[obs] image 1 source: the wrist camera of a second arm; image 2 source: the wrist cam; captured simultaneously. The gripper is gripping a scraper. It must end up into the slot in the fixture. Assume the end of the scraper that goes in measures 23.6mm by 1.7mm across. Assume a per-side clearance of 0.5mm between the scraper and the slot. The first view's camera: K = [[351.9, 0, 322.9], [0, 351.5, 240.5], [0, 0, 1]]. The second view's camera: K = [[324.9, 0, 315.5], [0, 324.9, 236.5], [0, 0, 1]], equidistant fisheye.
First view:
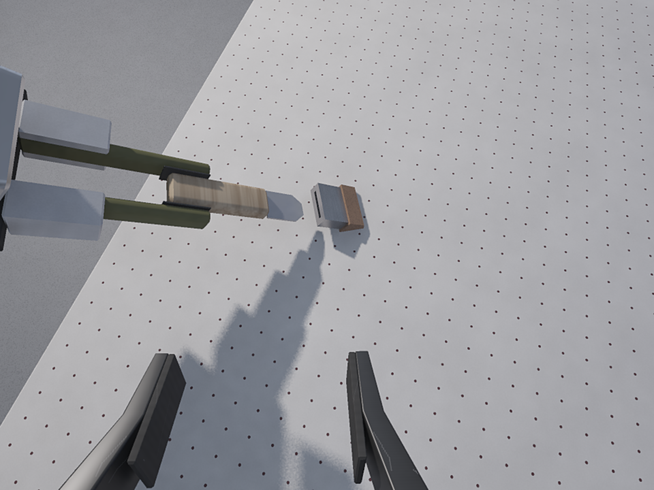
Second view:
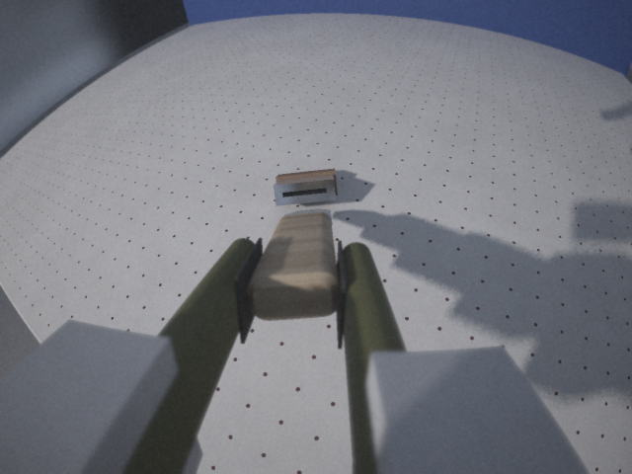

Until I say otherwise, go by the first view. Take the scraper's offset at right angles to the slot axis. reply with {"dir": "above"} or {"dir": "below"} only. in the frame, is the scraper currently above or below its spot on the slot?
{"dir": "below"}
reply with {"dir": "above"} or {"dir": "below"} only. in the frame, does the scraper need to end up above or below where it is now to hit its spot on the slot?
{"dir": "above"}
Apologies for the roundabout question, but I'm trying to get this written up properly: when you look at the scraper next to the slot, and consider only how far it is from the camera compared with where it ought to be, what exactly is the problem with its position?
It's too far from the camera
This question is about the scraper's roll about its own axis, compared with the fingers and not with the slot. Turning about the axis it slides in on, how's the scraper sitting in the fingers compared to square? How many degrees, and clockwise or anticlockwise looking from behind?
8 degrees anticlockwise
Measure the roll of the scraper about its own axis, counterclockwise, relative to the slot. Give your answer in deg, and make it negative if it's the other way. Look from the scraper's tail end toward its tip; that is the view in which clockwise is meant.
0
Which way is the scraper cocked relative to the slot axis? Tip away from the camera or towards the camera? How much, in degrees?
away, 1 deg
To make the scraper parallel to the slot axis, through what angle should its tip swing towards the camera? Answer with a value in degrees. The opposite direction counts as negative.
1
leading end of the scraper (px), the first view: (302, 209)
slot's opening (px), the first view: (317, 204)
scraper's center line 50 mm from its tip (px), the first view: (243, 200)
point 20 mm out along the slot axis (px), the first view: (295, 200)
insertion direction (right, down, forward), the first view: [0.83, 0.08, 0.55]
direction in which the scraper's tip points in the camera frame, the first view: [0.82, 0.07, 0.57]
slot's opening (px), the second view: (304, 192)
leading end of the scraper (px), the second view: (308, 210)
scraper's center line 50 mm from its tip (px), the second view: (303, 238)
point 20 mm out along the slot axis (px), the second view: (301, 199)
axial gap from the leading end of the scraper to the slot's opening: 9.7 mm
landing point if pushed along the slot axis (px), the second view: (309, 206)
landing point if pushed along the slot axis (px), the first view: (312, 211)
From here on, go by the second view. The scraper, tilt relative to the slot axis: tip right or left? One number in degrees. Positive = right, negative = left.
-1
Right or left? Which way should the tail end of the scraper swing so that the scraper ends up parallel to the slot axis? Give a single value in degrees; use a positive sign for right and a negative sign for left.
-1
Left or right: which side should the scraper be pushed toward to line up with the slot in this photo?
left
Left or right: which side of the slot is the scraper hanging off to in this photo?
right
